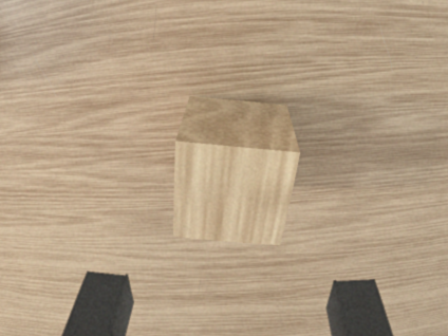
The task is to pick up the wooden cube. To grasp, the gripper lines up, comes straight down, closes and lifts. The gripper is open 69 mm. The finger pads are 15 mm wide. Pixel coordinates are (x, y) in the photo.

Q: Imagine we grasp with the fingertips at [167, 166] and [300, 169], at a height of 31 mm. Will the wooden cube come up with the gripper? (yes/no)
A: yes
